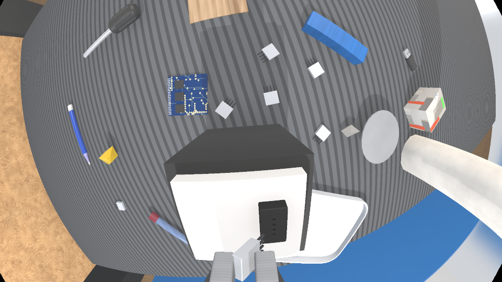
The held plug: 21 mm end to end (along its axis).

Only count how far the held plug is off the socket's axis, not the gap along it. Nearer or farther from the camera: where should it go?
nearer

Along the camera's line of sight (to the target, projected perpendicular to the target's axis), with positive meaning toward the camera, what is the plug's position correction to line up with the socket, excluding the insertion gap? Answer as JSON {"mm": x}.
{"mm": 3.0}

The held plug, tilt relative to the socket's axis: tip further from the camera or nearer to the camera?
further

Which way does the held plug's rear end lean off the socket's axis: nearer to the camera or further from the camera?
nearer

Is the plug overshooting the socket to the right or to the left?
left

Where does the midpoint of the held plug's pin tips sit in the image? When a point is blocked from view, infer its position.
(262, 242)

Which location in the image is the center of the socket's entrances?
(273, 227)

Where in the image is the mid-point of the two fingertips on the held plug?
(244, 258)

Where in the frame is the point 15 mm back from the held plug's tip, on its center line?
(245, 260)

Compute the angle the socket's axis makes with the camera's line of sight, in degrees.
42.7°

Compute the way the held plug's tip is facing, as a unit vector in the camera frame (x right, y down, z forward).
[0.54, -0.09, 0.84]

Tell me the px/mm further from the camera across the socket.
1.4

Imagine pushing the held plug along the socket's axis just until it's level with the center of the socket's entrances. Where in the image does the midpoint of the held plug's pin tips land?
(262, 233)

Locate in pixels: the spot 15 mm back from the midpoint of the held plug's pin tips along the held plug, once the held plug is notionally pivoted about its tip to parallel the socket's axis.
(265, 266)
